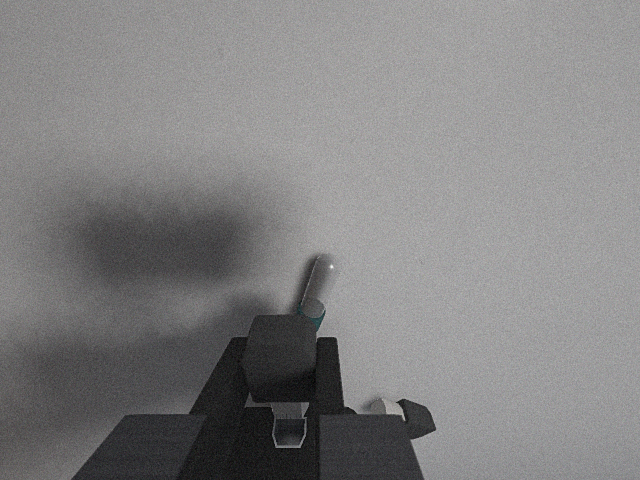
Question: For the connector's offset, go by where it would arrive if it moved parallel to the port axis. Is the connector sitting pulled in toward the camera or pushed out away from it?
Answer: Pulled in toward the camera, 4.6 mm.

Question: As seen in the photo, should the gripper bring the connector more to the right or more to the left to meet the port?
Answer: It should bring it more to the left.
